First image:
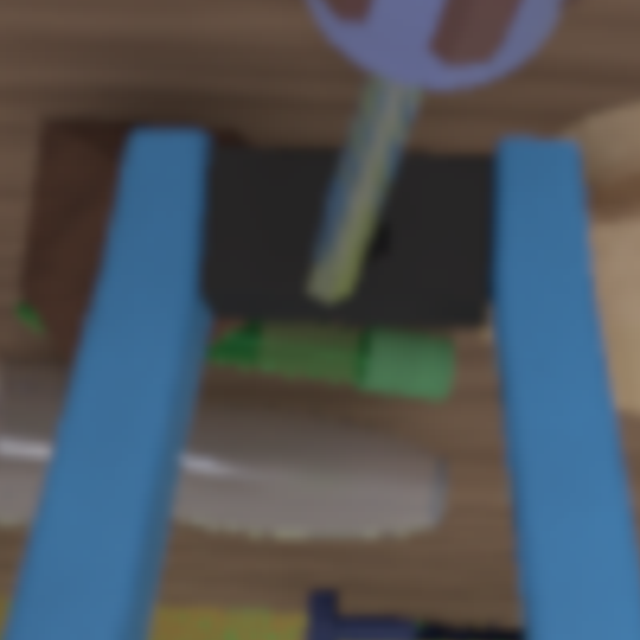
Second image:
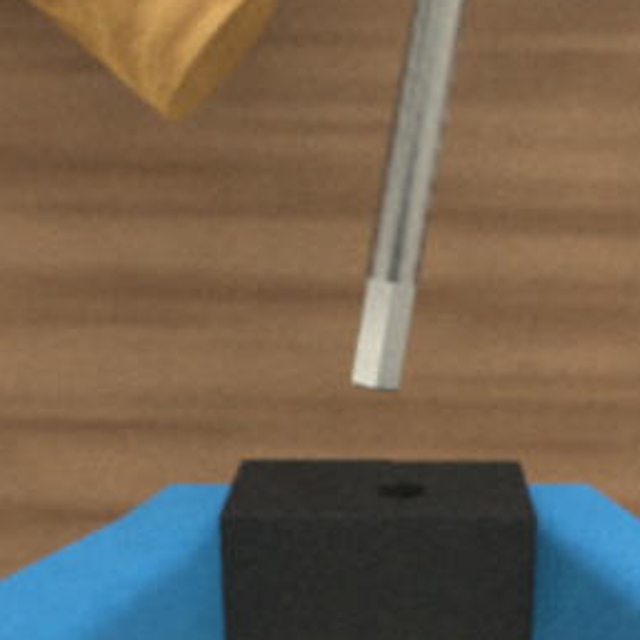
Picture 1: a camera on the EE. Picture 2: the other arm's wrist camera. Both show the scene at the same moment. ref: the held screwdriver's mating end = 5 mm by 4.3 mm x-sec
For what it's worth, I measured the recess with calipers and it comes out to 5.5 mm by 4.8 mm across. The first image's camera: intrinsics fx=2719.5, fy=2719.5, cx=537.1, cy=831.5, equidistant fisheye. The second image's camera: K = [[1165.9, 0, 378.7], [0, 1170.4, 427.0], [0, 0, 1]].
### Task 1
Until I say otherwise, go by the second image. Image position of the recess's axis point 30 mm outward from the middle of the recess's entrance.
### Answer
(402, 195)
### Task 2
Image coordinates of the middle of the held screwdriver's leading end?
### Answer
(373, 386)
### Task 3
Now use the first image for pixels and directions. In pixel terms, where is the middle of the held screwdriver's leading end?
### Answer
(328, 281)
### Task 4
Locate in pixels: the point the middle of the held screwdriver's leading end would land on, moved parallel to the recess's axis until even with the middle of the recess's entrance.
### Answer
(337, 305)
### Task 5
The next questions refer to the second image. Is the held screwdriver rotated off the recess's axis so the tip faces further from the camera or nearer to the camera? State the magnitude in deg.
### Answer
Nearer, 7 degrees
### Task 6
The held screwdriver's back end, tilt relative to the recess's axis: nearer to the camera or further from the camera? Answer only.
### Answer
Further
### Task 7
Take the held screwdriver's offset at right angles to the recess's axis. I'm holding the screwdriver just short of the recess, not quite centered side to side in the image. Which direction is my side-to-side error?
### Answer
Leftward.
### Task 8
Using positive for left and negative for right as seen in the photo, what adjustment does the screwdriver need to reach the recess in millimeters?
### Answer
-3 mm
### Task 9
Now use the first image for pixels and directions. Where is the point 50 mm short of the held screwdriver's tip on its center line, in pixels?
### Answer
(387, 102)
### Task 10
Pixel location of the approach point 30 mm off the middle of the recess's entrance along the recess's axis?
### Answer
(347, 172)
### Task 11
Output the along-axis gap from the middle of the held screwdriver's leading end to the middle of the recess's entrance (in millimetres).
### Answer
13 mm
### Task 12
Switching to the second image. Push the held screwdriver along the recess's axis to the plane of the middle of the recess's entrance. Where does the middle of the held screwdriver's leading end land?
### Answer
(374, 517)
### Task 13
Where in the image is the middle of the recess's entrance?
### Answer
(401, 490)
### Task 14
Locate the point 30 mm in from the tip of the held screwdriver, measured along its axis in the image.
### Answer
(429, 58)
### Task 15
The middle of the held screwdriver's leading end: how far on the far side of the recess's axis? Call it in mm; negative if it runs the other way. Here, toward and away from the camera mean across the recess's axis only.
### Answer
-8
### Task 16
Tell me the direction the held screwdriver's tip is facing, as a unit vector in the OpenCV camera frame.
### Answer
[-0.17, 0.97, 0.18]
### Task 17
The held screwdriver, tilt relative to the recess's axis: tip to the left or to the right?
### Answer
Left
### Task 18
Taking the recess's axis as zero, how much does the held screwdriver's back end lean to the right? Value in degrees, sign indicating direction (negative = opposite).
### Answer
10
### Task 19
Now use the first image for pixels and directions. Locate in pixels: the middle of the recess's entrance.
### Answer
(366, 238)
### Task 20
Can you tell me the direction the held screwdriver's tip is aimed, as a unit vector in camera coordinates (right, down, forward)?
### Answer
[-0.17, 0.11, 0.98]
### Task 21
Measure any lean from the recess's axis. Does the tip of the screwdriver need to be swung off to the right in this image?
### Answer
Yes.
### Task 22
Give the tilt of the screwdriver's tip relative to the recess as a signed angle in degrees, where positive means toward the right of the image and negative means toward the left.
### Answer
-10°
